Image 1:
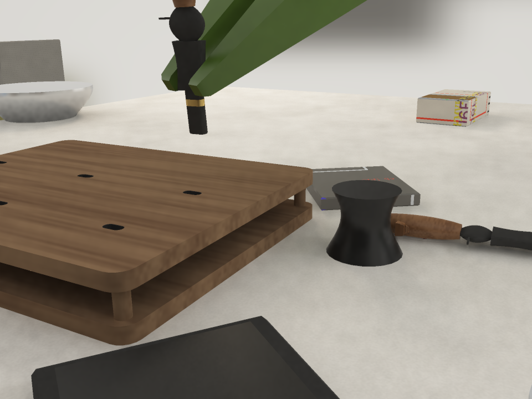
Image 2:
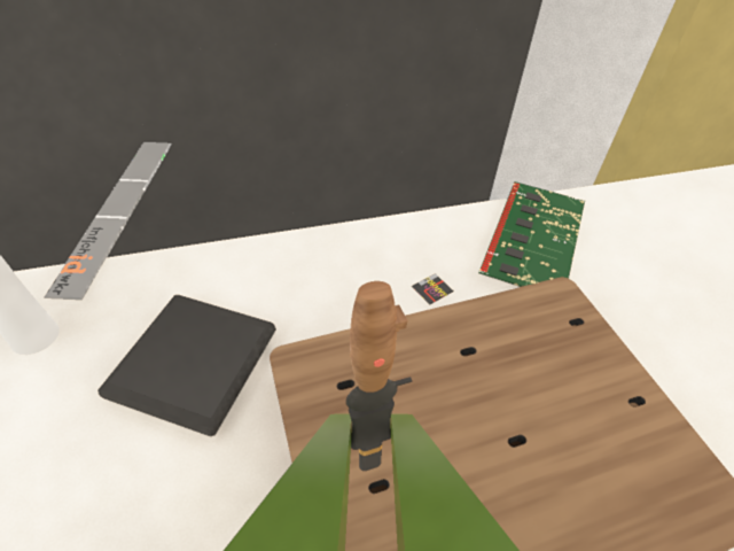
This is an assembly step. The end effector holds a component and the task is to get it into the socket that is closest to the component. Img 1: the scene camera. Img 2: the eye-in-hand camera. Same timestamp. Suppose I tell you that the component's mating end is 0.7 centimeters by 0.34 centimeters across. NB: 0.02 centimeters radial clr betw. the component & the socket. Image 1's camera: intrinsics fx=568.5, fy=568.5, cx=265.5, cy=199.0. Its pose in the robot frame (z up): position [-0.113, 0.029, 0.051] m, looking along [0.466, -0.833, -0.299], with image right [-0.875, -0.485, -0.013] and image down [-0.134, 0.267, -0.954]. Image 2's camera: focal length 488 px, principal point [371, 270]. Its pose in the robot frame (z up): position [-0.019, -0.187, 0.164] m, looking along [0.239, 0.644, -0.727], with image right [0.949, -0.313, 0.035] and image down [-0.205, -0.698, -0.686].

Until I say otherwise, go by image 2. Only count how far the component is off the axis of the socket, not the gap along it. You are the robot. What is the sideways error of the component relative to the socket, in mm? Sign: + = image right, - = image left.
-3.6 mm

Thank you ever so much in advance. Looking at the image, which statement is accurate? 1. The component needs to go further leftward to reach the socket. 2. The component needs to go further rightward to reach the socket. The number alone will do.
2

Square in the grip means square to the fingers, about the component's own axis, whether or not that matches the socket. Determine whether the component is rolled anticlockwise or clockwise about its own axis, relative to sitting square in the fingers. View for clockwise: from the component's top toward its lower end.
Anticlockwise

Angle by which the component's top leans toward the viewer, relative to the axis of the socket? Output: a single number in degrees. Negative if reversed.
-4.8

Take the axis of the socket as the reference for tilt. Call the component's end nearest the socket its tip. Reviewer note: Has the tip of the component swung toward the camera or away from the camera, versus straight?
The tip has swung 4.8° toward the camera.

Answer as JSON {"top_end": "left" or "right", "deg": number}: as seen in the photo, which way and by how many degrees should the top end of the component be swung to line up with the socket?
{"top_end": "right", "deg": 1.7}

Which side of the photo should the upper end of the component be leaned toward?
The right.

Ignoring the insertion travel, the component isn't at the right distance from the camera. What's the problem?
It's too close to the camera.

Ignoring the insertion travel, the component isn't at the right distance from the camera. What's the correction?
Move it farther from the camera.

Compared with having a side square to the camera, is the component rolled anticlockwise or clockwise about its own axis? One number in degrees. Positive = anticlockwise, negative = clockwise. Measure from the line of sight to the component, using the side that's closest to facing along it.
20.4
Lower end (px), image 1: [198, 133]
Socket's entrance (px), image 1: [192, 192]
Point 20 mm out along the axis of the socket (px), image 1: [189, 139]
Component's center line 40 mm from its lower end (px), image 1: [185, 14]
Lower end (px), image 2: [370, 464]
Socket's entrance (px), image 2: [379, 486]
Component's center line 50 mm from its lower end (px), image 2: [372, 363]
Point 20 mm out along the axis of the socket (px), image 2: [382, 463]
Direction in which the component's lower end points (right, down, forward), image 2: [-0.01, 0.75, 0.66]
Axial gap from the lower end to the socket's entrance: 22.4 mm
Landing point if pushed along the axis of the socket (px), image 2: [367, 490]
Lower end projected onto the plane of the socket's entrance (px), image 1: [201, 194]
